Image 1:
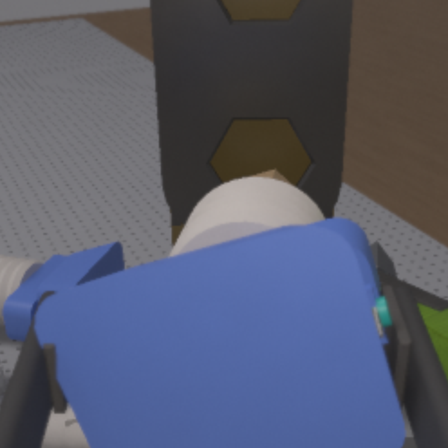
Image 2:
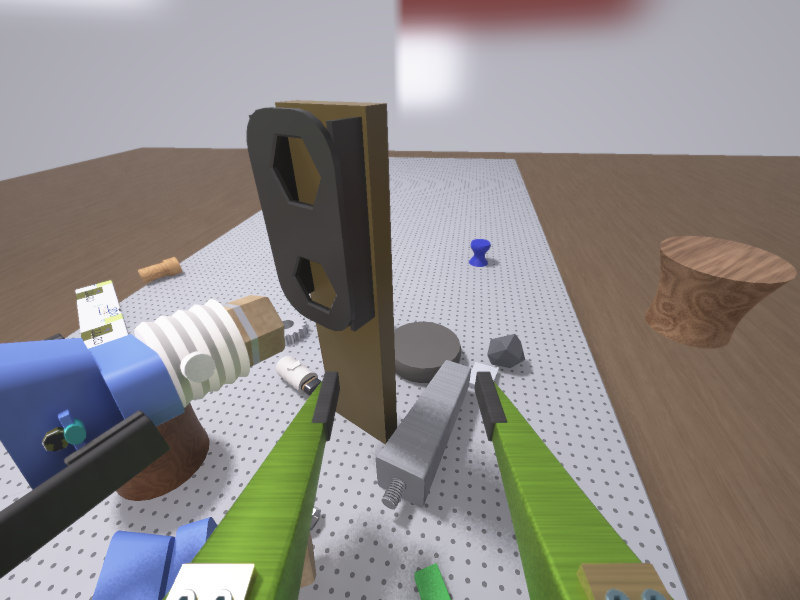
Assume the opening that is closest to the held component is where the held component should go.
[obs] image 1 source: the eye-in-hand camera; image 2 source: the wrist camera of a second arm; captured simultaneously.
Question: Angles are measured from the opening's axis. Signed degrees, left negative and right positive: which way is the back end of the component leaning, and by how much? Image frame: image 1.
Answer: -5.7°
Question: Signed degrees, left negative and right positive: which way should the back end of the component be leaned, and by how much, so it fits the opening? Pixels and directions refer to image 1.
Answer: +5.7°
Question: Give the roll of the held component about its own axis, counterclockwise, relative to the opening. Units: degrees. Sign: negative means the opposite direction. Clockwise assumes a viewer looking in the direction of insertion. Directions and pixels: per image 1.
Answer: 18.2
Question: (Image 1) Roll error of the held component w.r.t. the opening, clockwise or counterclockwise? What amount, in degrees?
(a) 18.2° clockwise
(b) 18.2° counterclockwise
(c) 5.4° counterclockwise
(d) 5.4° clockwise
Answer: b
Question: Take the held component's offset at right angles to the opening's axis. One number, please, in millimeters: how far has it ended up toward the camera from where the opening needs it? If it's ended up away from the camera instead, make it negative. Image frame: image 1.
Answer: -5.4 mm
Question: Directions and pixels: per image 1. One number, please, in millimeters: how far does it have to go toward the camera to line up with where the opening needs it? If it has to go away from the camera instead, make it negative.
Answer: +5.4 mm
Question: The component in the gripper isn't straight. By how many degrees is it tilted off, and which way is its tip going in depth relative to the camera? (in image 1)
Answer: 4.9°, tip away from the camera
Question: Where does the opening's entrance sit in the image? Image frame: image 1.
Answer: [260, 164]
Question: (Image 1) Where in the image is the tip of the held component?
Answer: [263, 220]
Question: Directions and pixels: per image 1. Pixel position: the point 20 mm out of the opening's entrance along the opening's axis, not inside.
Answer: [261, 189]
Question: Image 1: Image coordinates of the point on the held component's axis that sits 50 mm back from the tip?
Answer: [242, 298]
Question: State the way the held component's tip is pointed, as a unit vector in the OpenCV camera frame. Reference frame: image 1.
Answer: [0.14, -0.43, 0.89]
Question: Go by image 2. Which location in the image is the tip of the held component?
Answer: [269, 321]
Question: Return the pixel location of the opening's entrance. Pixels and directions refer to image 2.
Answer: [313, 285]
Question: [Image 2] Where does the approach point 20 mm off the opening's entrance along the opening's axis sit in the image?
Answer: [281, 303]
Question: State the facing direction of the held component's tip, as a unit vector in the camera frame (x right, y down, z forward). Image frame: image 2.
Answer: [0.68, -0.35, 0.64]
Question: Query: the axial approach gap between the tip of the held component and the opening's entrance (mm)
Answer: 28.7 mm
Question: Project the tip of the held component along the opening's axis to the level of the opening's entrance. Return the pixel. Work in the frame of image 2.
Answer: [315, 294]
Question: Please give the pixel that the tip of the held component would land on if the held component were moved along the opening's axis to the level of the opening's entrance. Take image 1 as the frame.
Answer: [262, 181]
